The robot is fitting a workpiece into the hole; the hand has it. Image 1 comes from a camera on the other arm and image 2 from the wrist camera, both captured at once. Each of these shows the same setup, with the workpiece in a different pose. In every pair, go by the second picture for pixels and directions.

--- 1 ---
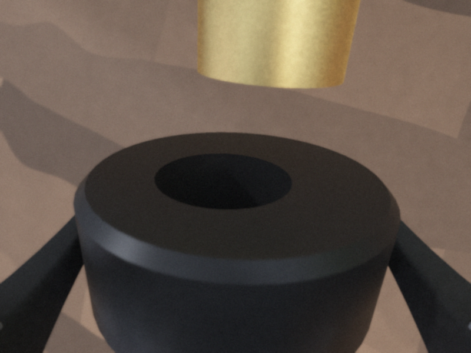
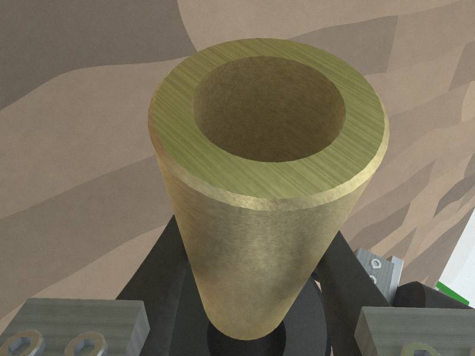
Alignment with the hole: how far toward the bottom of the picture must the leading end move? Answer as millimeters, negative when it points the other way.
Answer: +10

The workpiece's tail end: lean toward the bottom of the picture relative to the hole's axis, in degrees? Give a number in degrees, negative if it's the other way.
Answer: 0

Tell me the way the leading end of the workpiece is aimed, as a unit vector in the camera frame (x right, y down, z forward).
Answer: [-0.01, 0.57, 0.82]

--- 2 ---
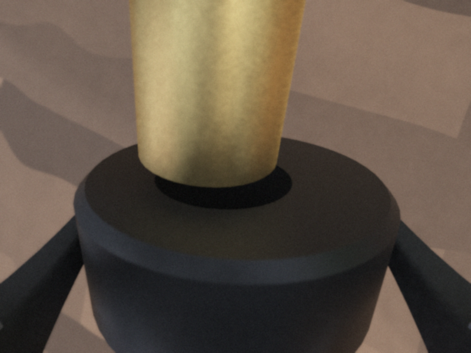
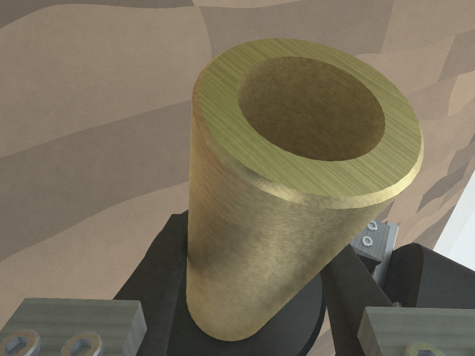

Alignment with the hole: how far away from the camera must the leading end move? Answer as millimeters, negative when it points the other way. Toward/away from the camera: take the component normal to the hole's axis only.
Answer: +3

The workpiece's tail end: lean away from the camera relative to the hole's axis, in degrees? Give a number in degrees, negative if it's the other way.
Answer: 0

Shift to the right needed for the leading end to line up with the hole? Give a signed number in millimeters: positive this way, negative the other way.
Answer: +3

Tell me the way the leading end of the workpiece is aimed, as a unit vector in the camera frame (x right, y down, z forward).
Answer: [-0.14, 0.58, 0.81]

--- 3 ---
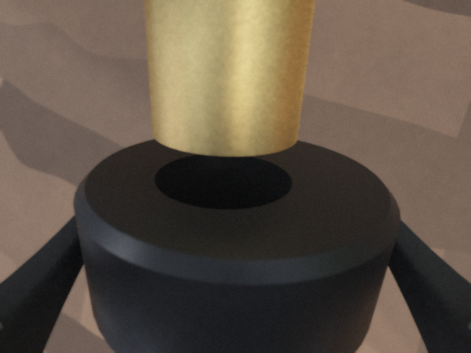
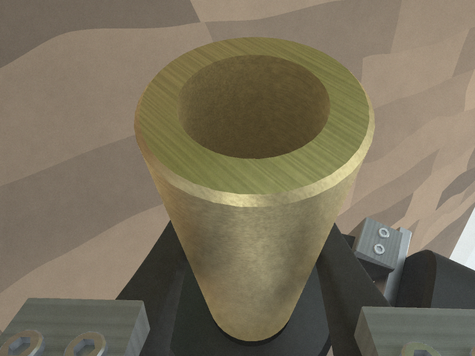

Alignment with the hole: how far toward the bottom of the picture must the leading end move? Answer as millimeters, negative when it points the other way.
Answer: 0

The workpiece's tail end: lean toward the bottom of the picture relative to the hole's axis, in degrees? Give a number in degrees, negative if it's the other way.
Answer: 0

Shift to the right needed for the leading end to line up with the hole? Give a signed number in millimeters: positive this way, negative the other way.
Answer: 0

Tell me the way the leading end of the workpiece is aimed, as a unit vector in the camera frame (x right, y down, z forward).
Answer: [0.03, 0.58, 0.81]
